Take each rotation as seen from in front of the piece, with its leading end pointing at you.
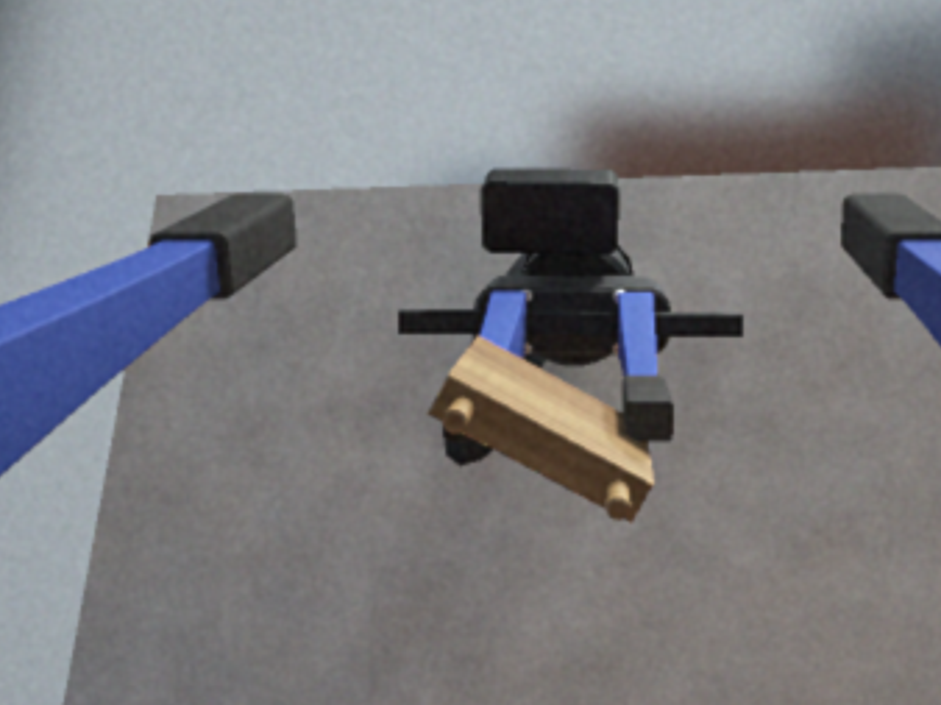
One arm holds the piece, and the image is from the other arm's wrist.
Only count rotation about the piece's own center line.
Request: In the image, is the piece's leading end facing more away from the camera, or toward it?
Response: toward
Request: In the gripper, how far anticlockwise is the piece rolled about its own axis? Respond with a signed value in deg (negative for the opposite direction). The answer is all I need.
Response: -28.0
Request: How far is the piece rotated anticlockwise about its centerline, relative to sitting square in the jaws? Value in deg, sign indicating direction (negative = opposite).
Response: -28.0
